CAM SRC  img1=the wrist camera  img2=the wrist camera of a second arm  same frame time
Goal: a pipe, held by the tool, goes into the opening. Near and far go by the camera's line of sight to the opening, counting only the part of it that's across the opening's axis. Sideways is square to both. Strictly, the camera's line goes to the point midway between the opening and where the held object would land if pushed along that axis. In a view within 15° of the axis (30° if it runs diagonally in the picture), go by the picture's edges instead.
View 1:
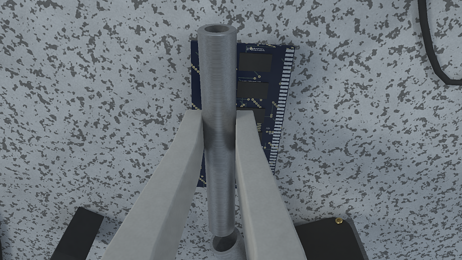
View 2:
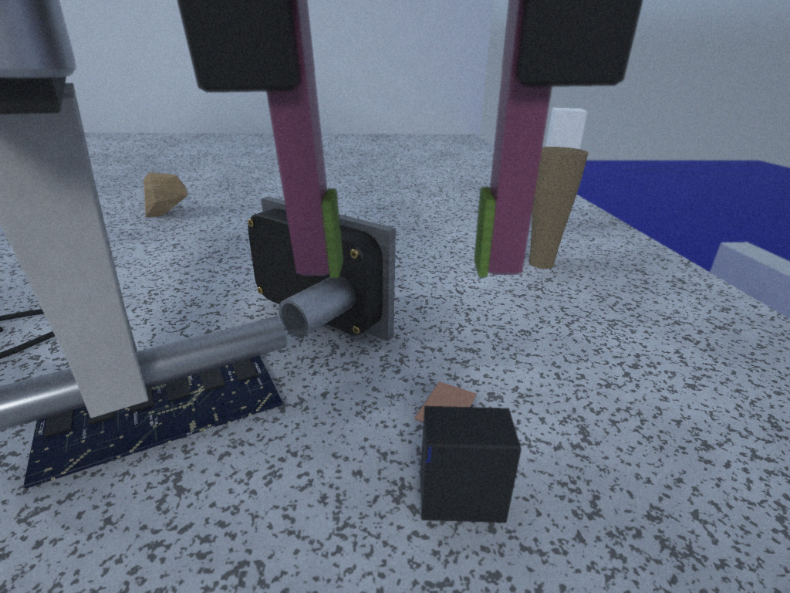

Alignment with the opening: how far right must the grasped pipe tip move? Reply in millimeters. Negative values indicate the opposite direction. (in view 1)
-2.7
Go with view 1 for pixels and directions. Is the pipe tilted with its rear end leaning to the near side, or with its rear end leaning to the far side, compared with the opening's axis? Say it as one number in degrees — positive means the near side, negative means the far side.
11
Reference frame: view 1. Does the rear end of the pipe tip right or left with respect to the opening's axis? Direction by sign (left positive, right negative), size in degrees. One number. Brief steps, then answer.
Tip at x=221, y=225
50 mm back along its center line: x=220, y=153
If it were straight, that would be at x=178, y=159
The difference has a component of 36.7 px right
At about 2.18 px/mm, that's 36.7 / 2.18 = 16.8 mm
Its rear end leans asin(16.8 / 50) = 20° that way, so its tip points left
Answer: -20
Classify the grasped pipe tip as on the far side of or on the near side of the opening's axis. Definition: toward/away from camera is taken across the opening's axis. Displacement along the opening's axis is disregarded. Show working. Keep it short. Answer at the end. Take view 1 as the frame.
View 1: tip at x=221, y=225, opening at x=224, y=239
View 2: tip at x=280, y=332, opening at x=293, y=318
Let g be the gap along the axis, d the offset away from view 1's camera, and s the offset to the right in view 1
s ≈ 2.7 mm
In view 1 it looks 6.7 mm out along the axis: 0.69 g + 0.72 d - 0.01 s = 6.7
In view 2 it looks 2.5 mm across the axis (down is positive): 0.99 d - 0.17 s = 2.5
Solving: g = 6.6 mm, d = 3.0 mm
Answer: far side
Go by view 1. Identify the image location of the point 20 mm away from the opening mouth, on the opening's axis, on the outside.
x=209, y=216
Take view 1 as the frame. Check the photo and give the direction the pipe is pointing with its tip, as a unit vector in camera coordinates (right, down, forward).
[0.00, 0.83, 0.55]
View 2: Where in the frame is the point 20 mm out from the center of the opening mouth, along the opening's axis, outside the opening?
x=256, y=339
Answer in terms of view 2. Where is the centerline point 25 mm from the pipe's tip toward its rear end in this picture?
x=220, y=348
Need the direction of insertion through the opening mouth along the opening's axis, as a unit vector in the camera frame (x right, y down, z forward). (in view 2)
[0.57, -0.37, 0.73]
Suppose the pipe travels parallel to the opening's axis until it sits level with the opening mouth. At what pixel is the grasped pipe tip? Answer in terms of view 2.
x=292, y=325
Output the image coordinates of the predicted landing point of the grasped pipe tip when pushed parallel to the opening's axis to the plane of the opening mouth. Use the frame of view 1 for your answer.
x=226, y=233
